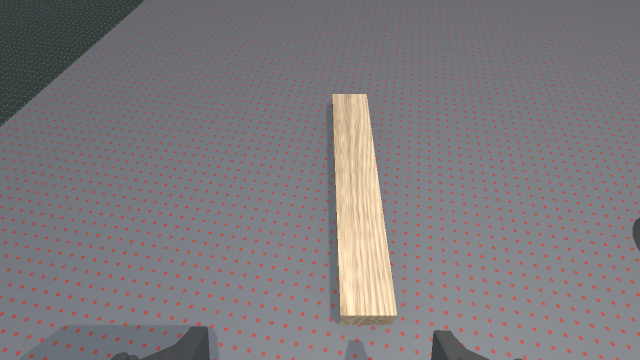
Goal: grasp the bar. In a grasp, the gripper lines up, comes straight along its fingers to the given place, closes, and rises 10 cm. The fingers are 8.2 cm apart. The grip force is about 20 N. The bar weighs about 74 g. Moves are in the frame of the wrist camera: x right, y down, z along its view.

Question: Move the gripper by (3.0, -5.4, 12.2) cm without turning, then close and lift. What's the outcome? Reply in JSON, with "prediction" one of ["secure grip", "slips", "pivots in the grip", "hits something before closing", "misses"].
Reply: {"prediction": "secure grip"}

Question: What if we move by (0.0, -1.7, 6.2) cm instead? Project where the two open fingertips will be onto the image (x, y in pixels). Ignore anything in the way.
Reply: (245, 261) and (394, 263)

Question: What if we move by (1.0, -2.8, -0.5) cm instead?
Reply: (233, 274) and (464, 277)

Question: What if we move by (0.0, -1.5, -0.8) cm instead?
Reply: (201, 314) and (439, 318)

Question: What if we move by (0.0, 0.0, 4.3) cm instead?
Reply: (237, 304) and (403, 307)

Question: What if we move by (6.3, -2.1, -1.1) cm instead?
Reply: (385, 300) and (628, 303)
